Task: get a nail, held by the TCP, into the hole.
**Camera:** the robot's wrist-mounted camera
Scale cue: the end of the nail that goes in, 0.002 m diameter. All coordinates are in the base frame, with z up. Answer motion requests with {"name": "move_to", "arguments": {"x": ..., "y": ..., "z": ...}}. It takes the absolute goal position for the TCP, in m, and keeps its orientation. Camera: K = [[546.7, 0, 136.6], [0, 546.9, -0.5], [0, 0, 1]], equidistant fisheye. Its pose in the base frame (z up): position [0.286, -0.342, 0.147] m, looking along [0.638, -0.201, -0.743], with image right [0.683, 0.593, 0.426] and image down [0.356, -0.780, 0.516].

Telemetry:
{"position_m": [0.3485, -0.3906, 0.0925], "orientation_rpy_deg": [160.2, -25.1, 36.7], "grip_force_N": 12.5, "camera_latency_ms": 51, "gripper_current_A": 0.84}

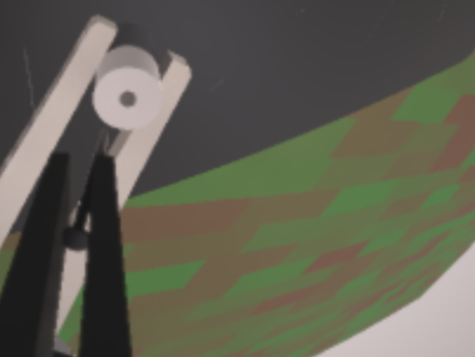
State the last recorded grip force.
12.5 N

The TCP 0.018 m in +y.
{"name": "move_to", "arguments": {"x": 0.3485, "y": -0.3726, "z": 0.0925}}
